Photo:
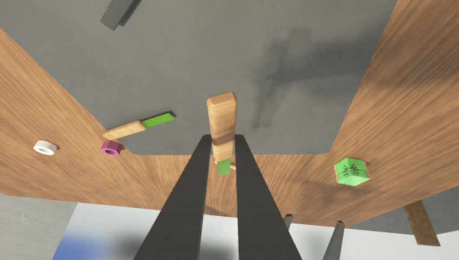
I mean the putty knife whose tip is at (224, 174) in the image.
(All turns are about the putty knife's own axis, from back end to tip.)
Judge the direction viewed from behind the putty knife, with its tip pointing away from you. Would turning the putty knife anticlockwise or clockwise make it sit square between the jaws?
clockwise
